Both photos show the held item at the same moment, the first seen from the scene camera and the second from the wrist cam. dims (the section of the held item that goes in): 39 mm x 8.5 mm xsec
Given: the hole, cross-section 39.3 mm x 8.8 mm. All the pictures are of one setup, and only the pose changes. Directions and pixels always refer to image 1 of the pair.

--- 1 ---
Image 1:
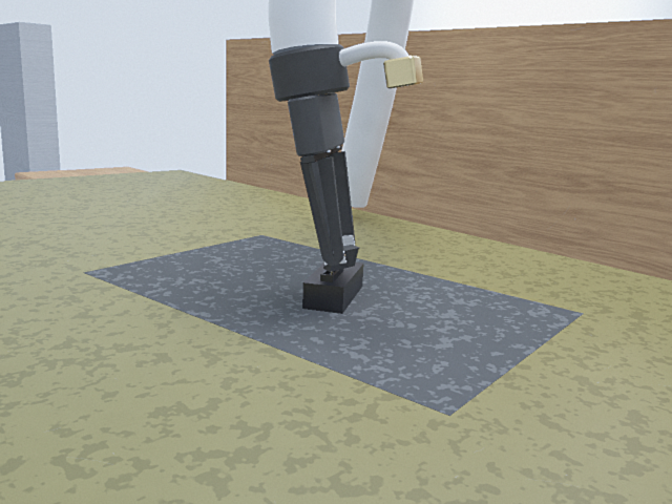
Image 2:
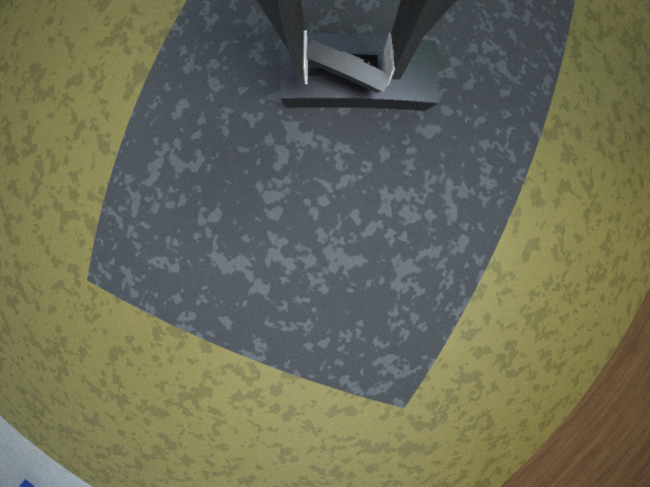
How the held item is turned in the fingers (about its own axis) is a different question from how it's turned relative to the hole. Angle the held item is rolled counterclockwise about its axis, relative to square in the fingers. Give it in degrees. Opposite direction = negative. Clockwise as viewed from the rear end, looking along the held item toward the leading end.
-24

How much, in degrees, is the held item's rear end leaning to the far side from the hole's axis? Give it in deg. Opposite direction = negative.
-5

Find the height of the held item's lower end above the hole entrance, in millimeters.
2

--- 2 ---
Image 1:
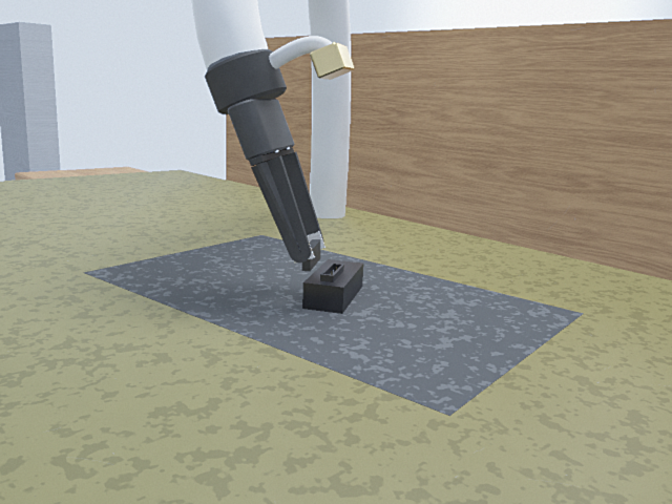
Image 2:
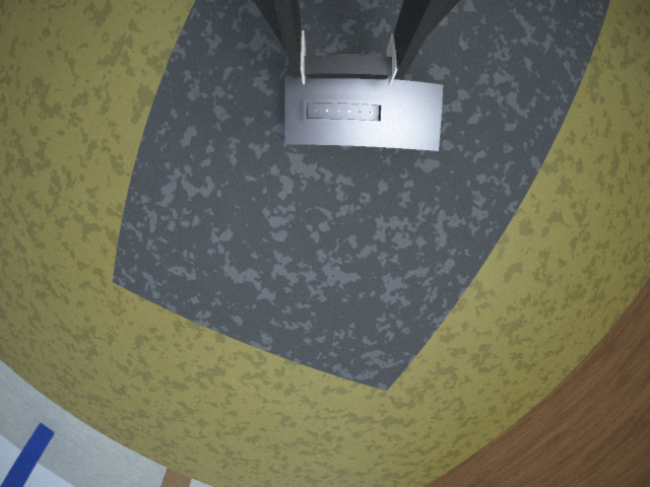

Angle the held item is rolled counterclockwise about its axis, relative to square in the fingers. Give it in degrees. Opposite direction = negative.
0

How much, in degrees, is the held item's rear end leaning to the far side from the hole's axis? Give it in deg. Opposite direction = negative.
-3

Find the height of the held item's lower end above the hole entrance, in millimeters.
2

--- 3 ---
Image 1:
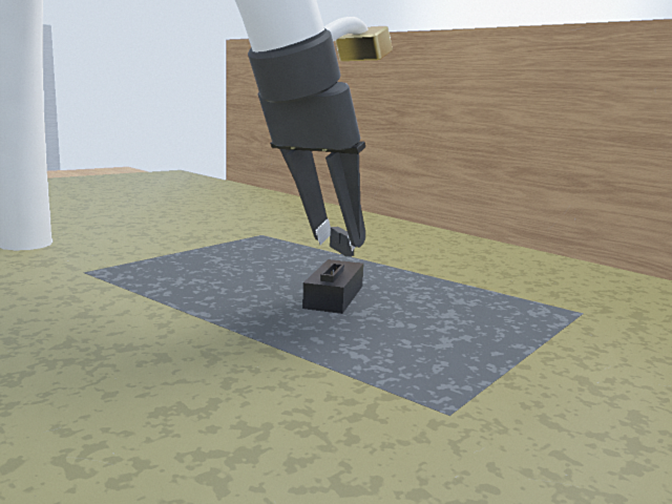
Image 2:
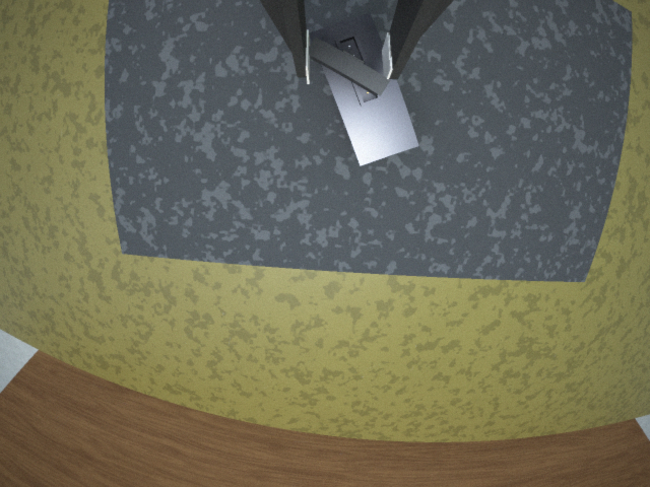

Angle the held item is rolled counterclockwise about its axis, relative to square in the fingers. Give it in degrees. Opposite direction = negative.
-30

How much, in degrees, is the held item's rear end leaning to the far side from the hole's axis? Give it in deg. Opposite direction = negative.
0

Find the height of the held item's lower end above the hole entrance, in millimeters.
18

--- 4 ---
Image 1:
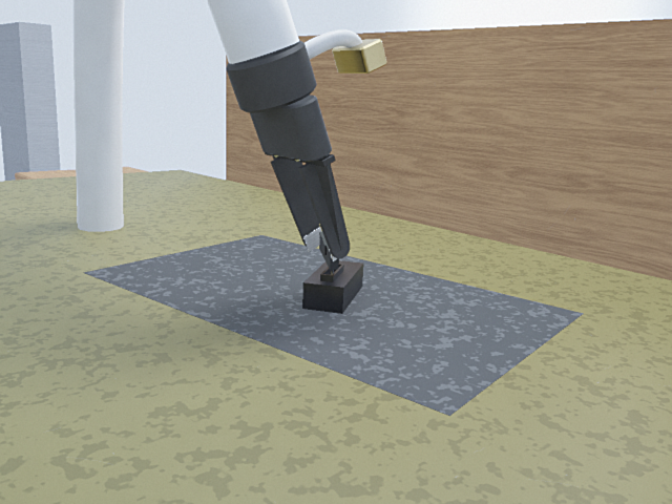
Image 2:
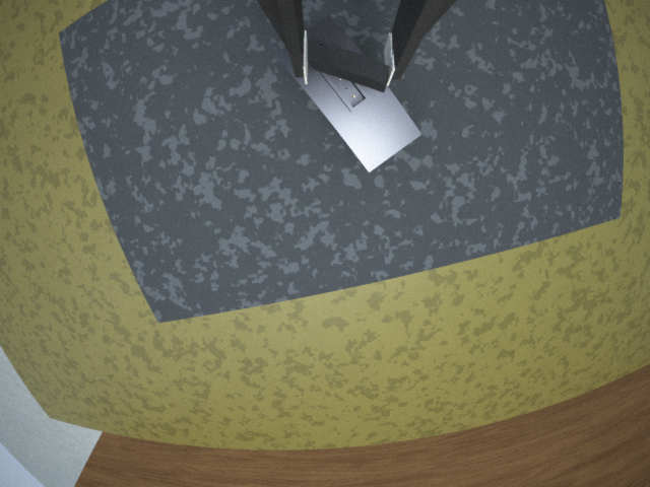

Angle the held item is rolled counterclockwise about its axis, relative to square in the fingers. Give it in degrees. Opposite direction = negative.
-22

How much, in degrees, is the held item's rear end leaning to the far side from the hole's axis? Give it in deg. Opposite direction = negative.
-18

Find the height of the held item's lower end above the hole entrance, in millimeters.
8

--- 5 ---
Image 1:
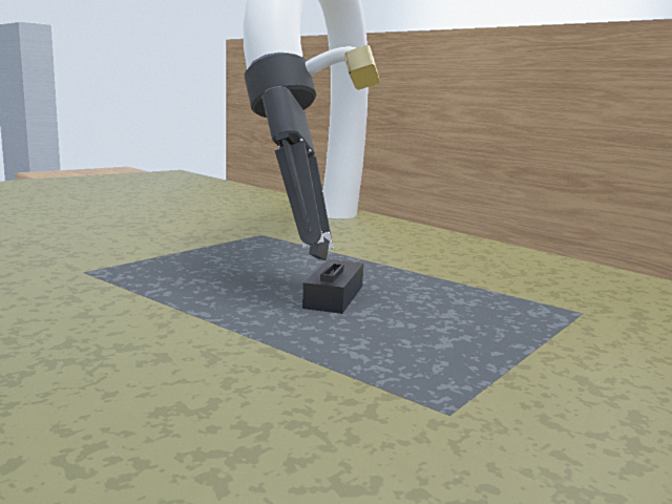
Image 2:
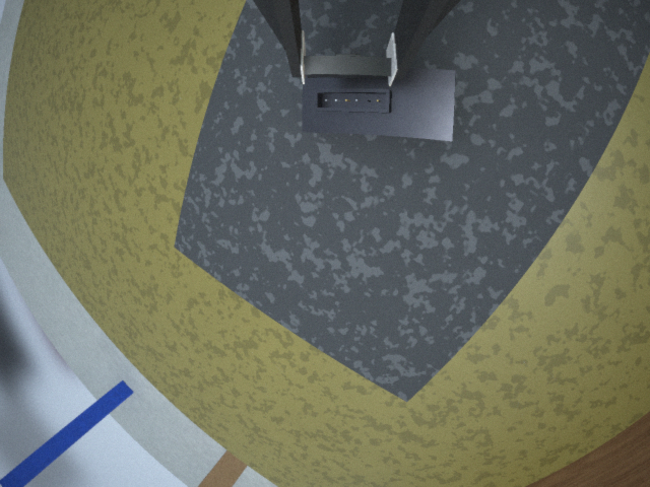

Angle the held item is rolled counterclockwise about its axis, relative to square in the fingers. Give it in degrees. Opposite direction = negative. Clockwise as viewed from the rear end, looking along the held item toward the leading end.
0

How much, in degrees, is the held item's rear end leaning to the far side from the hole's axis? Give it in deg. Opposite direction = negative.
21

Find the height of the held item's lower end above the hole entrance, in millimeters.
10
